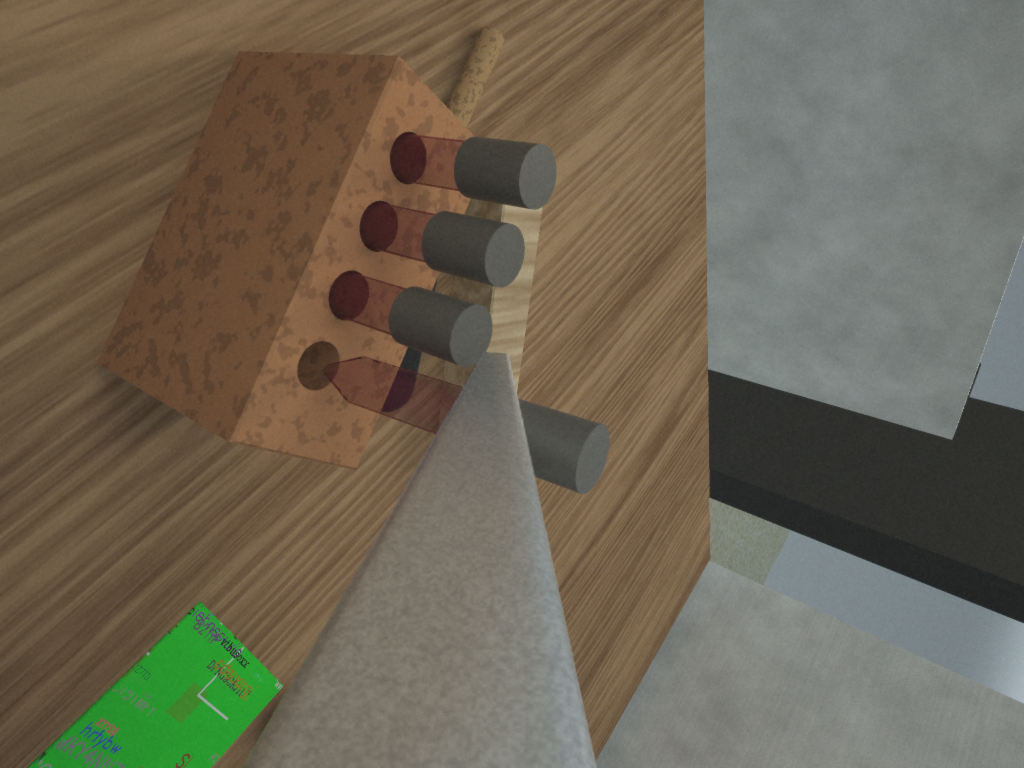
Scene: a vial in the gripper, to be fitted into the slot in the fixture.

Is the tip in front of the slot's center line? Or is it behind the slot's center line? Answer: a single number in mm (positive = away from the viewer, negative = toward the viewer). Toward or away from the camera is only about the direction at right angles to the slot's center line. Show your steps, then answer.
Tip at [328, 369], slot at [319, 366]
Gap along the axis ≈ 2.7 mm
Pushed straight in, it lands at [318, 365]
Its miss has a component of 0.2 px toward the viewer
Scale that way ≈ 4.22 px/mm
Offset = 0.2 / 4.22 = 0.0 mm
So: 0.0
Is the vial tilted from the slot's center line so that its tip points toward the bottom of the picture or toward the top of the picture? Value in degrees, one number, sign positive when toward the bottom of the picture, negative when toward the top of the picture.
3
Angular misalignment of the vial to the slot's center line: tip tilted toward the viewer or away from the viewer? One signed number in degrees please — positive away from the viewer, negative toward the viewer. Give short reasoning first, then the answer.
If it were straight, the vial would be seen about 42° from end-on
It's seen about 45° from end-on
Its rear end leans 45 - 42 = 3° away from the viewer, so its tip points toward the viewer
So: -3
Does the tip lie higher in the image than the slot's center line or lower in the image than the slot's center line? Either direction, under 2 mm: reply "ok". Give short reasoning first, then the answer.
Tip at [328, 369], slot at [319, 366]
Gap along the axis ≈ 2.7 mm
Pushed straight in, it lands at [318, 365]
Its miss has a component of 0.1 px toward the top of the picture
Scale that way ≈ 5.46 px/mm
Offset = 0.1 / 5.46 = 0.0 mm
So: ok
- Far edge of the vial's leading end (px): [332, 371]
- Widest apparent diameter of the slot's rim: 51 px
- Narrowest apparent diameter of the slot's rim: 40 px
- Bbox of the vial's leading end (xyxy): [323, 364, 332, 375]
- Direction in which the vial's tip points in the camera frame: [-0.83, -0.25, 0.50]
